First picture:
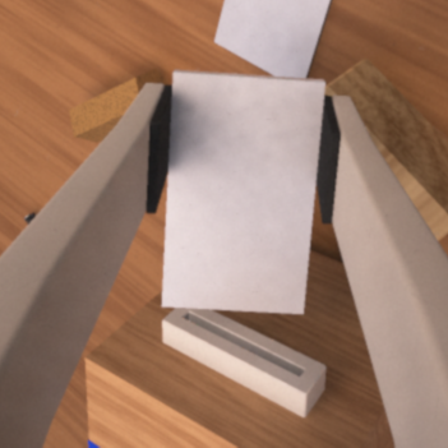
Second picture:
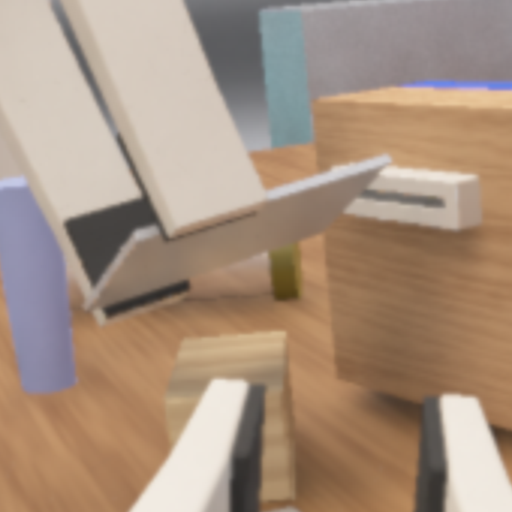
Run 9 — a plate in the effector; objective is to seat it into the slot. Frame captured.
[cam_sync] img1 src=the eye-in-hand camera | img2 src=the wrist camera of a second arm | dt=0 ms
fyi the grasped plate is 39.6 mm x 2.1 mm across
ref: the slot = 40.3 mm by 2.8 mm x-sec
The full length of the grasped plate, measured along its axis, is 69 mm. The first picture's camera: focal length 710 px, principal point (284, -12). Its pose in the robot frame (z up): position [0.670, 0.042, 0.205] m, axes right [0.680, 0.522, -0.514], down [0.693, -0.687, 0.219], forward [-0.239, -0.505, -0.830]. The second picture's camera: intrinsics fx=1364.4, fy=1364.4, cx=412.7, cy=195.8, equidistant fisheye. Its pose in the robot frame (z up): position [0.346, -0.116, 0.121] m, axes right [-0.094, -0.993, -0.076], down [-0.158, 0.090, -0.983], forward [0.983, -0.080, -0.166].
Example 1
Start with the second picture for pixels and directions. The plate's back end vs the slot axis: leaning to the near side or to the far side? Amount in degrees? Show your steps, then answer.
If it were straight, the plate would be seen about 53° from end-on
It's seen about 54° from end-on
Its back end leans 54 - 53 = 1° to the far side, so its tip points to the near side
So: Far side, 1°
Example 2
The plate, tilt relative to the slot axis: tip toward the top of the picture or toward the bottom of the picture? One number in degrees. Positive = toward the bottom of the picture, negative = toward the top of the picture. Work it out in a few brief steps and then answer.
Tip at (353, 195)
50 mm back along its center line: (180, 251)
If it were straight, that would be at (177, 232)
The difference has a component of 18.7 px toward the bottom of the picture
At about 4.47 px/mm, that's 18.7 / 4.47 = 4.2 mm
Its back end leans asin(4.2 / 50) = 5° that way, so its tip points toward the top of the picture
So: -5
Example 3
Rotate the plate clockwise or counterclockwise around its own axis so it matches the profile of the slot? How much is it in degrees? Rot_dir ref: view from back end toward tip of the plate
Clockwise, 32°
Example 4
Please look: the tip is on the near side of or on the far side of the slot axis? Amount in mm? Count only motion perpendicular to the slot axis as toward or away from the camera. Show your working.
The second picture: tip at (353, 195), slot at (390, 197)
The first picture: tip at (232, 308), slot at (241, 341)
Let g be the gap along the axis, d the offset away from the second picture's camera, and s the offset downward in the second picture
s ≈ -2.4 mm
In the second picture it looks 8.9 mm out along the axis: 0.79 g + 0.62 d = 8.9
In the first picture it looks -2.6 mm across the axis (right is positive): 0.93 d + 0.36 s = -2.6
Solving: g = 12.7 mm, d = -1.9 mm
So: Near side, 1.9 mm
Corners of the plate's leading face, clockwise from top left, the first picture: (162, 302), (302, 310), (303, 314), (161, 307)
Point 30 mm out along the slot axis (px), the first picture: (243, 252)
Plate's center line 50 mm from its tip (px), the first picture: (244, 142)
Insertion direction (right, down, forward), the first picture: [-0.04, 0.96, 0.28]
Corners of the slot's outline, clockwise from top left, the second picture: (341, 186), (443, 198), (444, 210), (342, 197)
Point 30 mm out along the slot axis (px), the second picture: (293, 218)
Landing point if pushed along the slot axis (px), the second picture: (393, 187)
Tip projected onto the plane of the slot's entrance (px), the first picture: (232, 345)
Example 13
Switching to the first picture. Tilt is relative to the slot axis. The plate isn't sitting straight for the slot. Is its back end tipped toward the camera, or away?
Away
